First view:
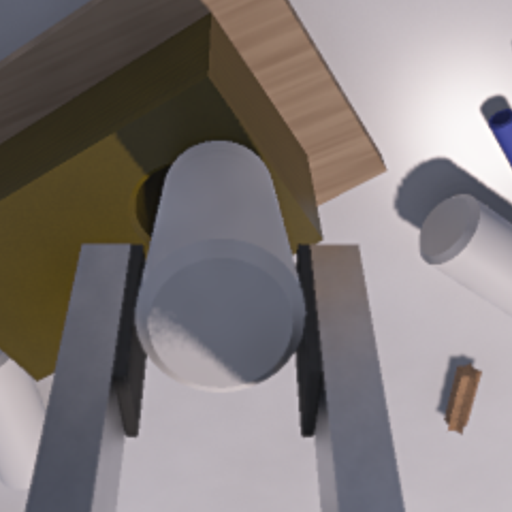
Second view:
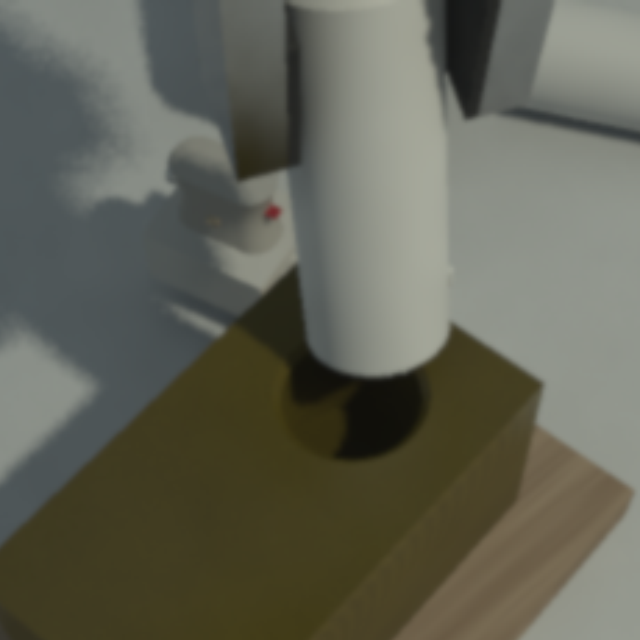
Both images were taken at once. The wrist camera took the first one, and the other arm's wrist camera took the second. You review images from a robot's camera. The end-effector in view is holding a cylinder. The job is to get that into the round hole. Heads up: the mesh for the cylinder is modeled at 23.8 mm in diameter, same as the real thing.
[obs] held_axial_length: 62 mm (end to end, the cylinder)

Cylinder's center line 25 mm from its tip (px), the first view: [219, 231]
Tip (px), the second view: [378, 338]
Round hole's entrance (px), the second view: [351, 394]

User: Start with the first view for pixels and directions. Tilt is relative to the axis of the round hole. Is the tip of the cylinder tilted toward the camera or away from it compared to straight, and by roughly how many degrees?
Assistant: Away from the camera, 16°

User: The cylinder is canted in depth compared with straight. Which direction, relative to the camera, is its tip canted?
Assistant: Away from the camera
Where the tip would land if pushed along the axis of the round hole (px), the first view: [218, 184]

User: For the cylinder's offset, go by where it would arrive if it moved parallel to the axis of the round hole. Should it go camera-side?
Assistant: No.

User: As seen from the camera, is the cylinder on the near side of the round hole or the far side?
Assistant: near
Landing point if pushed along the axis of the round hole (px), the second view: [378, 348]

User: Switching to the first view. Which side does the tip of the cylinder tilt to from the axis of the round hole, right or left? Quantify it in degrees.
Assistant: 0 deg
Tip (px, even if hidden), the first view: [218, 191]
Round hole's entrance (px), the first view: [187, 212]
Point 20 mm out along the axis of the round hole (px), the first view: [182, 267]
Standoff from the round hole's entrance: 3 mm
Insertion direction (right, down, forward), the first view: [-0.01, -0.54, 0.84]
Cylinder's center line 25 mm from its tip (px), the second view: [369, 205]
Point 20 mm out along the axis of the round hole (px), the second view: [350, 318]

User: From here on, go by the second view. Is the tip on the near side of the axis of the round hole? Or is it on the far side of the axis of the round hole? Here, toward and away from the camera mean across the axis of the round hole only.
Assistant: Far side

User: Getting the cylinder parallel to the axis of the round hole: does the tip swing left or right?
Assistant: Left

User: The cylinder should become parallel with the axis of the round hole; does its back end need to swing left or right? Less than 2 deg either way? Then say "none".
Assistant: Right
